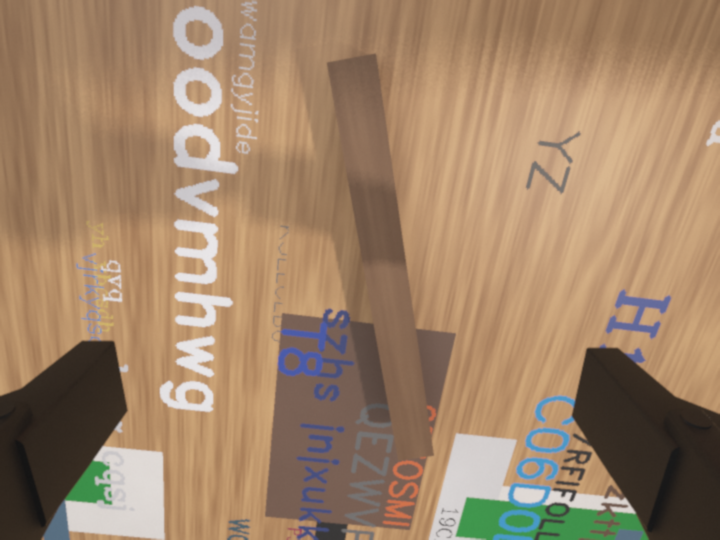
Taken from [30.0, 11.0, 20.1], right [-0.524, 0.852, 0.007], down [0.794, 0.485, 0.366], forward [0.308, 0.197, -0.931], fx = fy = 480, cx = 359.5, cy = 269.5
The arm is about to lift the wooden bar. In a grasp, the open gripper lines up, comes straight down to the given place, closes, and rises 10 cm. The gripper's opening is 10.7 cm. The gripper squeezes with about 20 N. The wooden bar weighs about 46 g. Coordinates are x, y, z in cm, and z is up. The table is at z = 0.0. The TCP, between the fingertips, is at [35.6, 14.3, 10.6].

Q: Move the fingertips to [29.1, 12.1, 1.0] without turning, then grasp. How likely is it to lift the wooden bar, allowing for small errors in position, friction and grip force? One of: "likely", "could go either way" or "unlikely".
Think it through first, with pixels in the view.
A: Open fingertips: [249, 74] and [538, 80]
Their height above the table: 1.0 cm
Way in: clear.
The fingers overlap it by 1.6 cm from their tips.
Width at the pads: 1.7 cm
Once gripped, the pads press on it head-on.
Weight: about 46 g
Center of mass: [387, 278], 8.0 cm horizontally from the middle of where it's gripped
The pads can hold that.
Answer: likely

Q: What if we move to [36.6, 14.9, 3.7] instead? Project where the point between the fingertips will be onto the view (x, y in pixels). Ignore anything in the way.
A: [352, 299]
